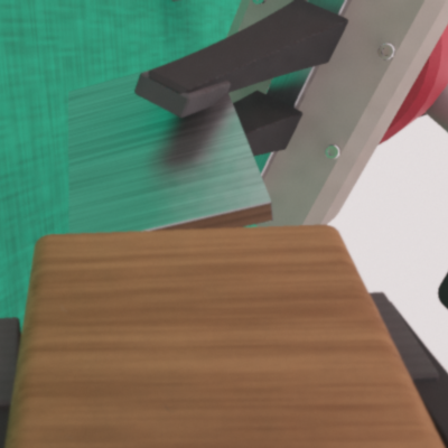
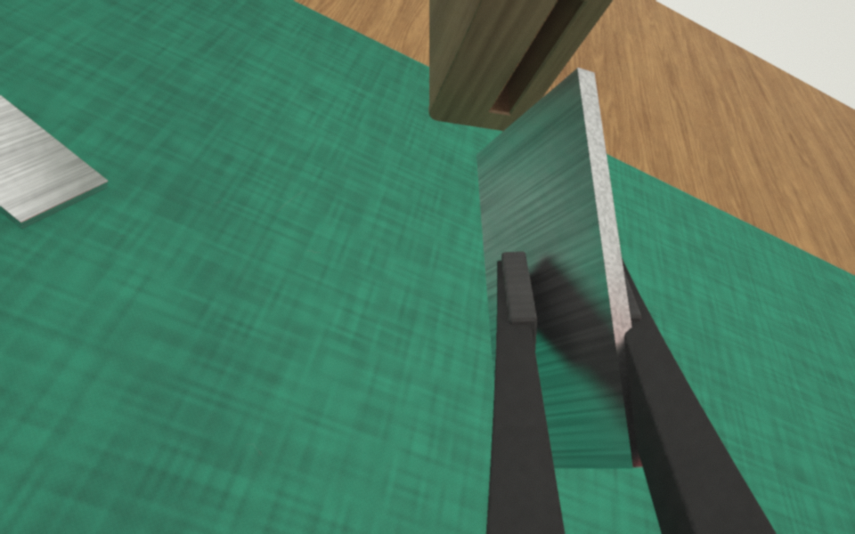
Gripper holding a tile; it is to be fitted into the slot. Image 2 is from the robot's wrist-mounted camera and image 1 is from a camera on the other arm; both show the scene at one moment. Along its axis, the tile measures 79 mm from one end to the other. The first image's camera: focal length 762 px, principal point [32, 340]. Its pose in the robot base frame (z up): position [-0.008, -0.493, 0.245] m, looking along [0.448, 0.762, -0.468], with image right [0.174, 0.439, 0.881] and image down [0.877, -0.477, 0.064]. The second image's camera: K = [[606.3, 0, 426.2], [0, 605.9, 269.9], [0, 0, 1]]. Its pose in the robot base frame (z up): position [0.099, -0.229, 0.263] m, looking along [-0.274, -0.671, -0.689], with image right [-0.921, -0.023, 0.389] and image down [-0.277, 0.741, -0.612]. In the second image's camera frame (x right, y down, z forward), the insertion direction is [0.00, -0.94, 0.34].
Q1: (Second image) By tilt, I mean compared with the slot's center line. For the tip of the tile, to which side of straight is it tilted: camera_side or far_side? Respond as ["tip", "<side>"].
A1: ["tip", "camera_side"]

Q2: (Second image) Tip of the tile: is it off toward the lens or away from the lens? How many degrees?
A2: Toward the lens, 4°

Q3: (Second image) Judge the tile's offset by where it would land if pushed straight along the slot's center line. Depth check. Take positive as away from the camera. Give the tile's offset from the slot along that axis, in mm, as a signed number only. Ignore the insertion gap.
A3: +2.8

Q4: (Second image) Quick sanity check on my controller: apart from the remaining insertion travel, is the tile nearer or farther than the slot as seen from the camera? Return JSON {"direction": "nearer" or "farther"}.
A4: {"direction": "farther"}

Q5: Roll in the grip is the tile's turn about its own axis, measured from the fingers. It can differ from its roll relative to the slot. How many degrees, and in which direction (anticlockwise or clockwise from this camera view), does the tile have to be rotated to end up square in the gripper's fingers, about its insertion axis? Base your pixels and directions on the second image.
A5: 31°, anticlockwise

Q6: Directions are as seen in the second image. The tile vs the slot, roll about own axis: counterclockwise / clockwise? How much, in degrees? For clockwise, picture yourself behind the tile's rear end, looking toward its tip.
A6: 12 degrees clockwise

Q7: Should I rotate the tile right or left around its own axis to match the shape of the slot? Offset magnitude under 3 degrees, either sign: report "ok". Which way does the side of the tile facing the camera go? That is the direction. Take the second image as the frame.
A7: Left

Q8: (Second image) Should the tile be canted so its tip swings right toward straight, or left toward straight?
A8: Right

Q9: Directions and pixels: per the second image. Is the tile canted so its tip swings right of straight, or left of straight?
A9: Left
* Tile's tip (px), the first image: [169, 234]
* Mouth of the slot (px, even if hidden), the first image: [190, 267]
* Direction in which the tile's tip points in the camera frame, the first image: [-0.03, 0.65, -0.76]
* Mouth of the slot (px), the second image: [531, 63]
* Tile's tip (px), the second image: [528, 117]
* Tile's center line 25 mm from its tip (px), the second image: [539, 215]
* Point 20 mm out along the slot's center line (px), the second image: [536, 135]
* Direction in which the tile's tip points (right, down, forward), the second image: [-0.05, -0.96, 0.29]
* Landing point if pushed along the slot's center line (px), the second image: [525, 71]
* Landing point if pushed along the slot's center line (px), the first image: [173, 269]

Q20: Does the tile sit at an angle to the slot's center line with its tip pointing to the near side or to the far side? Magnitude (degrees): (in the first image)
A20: 4 degrees to the far side
